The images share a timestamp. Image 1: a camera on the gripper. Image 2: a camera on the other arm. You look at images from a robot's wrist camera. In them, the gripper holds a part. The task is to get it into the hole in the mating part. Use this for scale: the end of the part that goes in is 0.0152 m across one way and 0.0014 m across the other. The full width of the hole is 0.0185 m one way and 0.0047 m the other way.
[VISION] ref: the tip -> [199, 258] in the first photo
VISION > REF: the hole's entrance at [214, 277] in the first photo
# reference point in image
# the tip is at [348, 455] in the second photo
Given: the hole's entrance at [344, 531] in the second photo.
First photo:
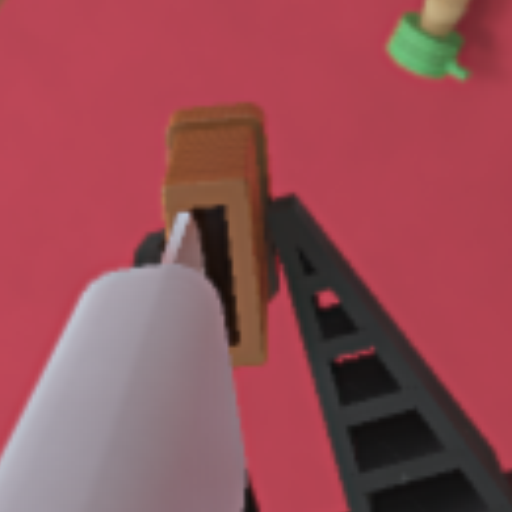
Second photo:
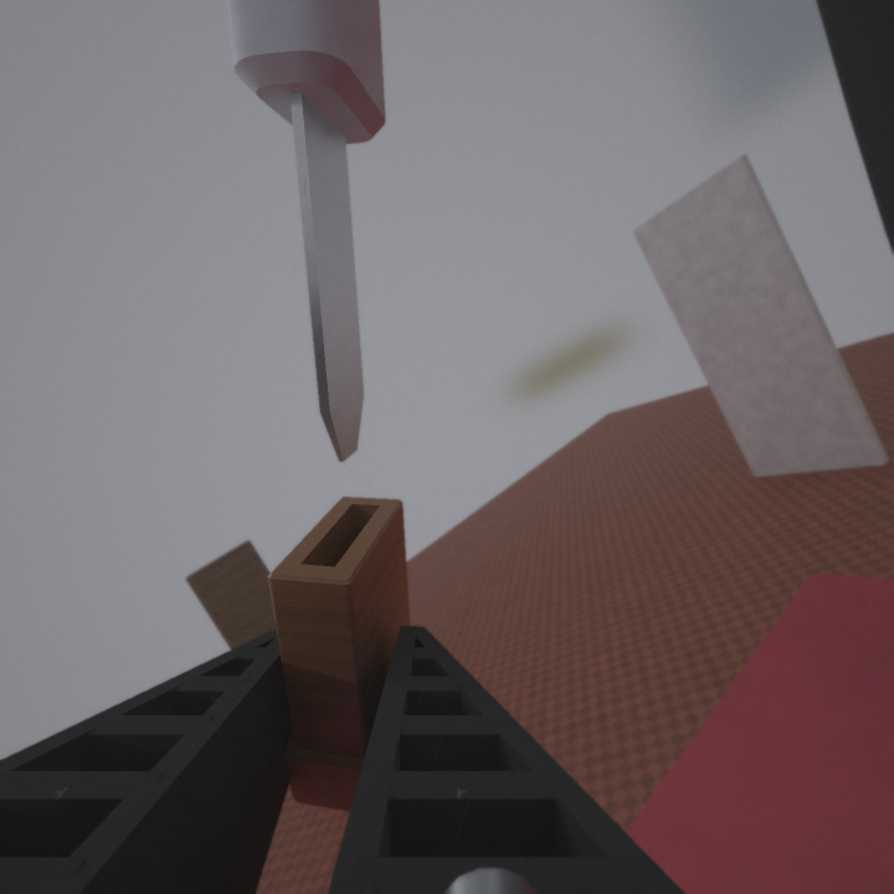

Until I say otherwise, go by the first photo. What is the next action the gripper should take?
Swing the part's back end 3.0° away from the viewer, pivoting on its tip. Twist it 2.7° clockwise, as seen from its back end. Move the part 2.1 mm to the right and 5.4 mm away from the viewer. Then push it straight in.
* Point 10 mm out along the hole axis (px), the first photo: [210, 305]
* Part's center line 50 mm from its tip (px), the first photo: [158, 409]
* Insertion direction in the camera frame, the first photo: [0.01, -0.23, 0.97]
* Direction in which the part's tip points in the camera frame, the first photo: [0.02, -0.18, 0.98]
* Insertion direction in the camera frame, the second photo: [0.03, 0.95, 0.31]
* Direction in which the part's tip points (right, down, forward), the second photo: [0.03, 0.97, 0.25]
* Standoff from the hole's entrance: 9.5 mm
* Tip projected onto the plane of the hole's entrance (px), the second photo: [354, 513]
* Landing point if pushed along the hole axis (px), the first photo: [203, 233]
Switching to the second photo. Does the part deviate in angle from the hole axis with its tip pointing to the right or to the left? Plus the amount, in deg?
Left, 0.7°
